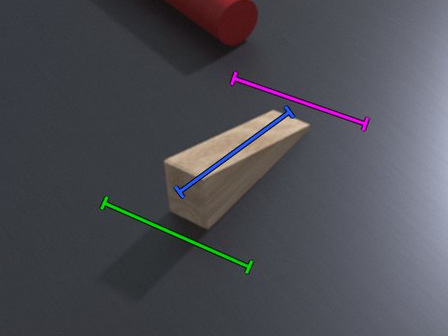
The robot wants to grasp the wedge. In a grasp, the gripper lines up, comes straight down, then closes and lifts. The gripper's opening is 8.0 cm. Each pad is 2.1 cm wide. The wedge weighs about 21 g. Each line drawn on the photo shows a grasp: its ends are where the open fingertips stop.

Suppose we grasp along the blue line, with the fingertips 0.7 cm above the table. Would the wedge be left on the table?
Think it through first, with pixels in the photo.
Open fingertips: (179, 192) and (289, 111)
Way in: a finger hits the wedge at (179, 168).
Answer: Yes.
